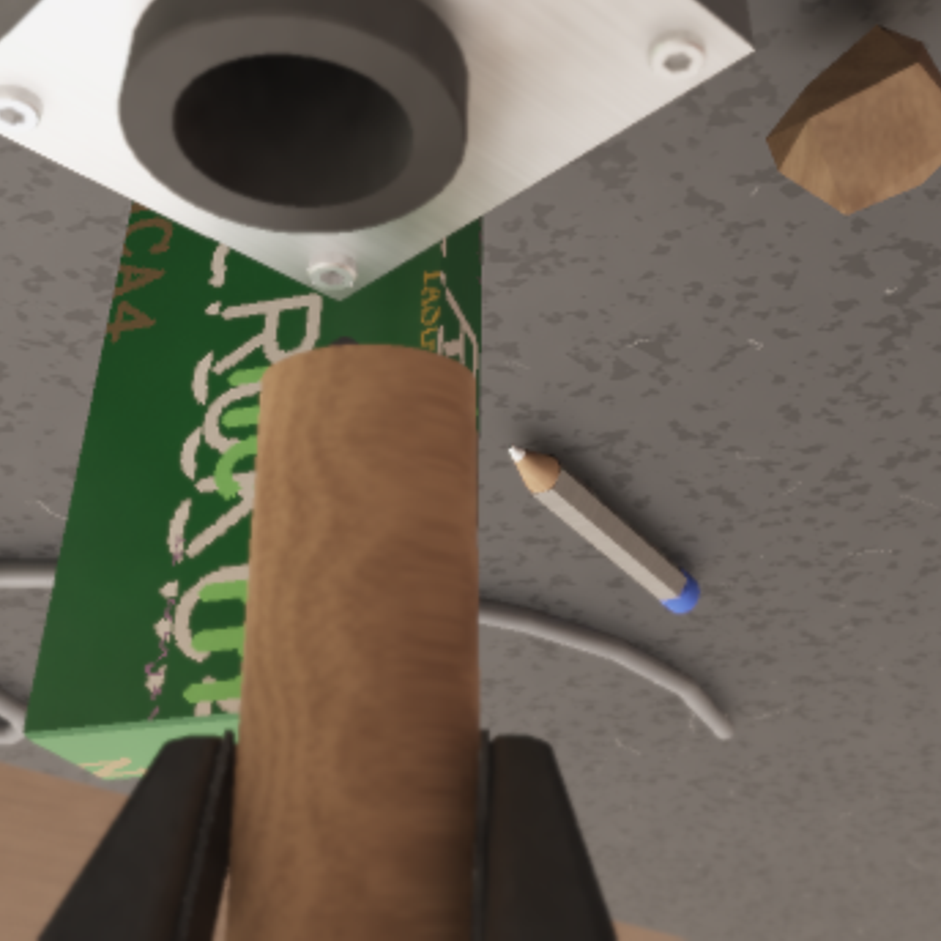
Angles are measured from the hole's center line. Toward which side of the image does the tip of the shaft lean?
Left

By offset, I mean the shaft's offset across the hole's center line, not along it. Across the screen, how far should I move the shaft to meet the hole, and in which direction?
10.0 mm to the left

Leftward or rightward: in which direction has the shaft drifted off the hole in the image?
Rightward

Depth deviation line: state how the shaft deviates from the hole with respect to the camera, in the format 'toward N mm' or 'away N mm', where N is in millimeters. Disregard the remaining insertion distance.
away 23.8 mm

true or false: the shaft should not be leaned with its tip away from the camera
false

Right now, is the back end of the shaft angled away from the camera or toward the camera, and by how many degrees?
Away from the camera, 9 degrees

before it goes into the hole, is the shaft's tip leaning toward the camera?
yes
